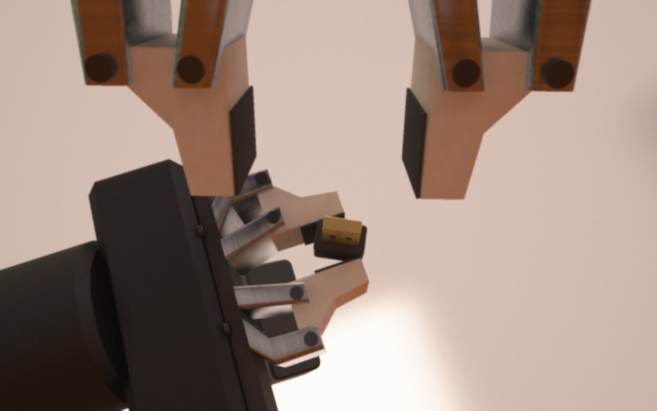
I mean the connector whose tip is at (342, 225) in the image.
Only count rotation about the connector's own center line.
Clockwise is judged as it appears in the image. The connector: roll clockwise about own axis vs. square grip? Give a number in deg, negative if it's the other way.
27
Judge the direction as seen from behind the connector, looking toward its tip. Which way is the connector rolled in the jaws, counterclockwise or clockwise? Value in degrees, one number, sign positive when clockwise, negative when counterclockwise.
-27
